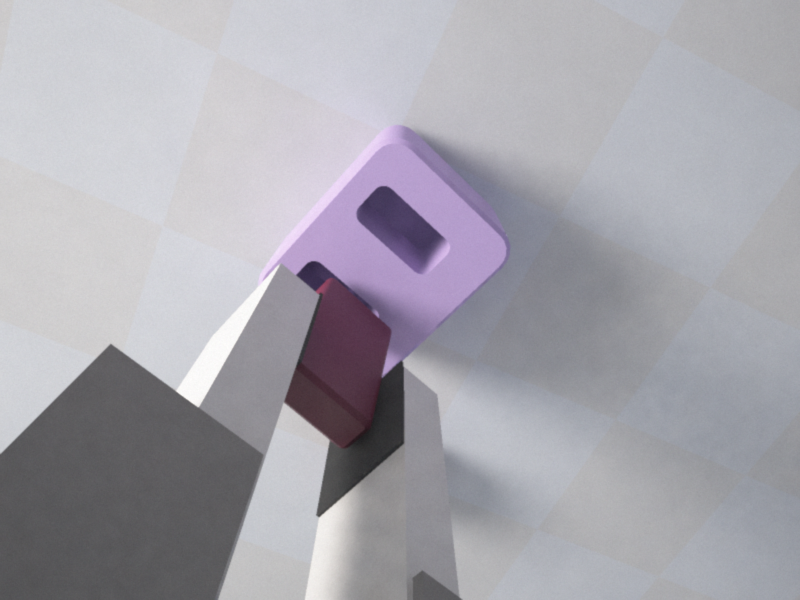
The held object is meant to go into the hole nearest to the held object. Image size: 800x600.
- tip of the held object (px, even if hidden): (352, 313)
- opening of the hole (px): (334, 302)
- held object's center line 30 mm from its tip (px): (326, 379)
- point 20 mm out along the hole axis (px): (322, 340)
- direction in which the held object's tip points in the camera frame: [0.08, -0.38, 0.92]
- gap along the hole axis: 1.6 mm
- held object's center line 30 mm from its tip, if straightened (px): (336, 379)
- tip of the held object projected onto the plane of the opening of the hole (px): (352, 311)
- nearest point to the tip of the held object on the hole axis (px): (333, 304)
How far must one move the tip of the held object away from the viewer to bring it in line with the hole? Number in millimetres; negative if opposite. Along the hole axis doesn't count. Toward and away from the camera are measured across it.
-1.0
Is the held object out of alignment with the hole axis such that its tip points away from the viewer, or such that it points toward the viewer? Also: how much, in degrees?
toward, 1.1°
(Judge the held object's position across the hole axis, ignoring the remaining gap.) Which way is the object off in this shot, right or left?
It's off to the right.
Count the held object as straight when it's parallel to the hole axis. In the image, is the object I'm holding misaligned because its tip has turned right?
Yes
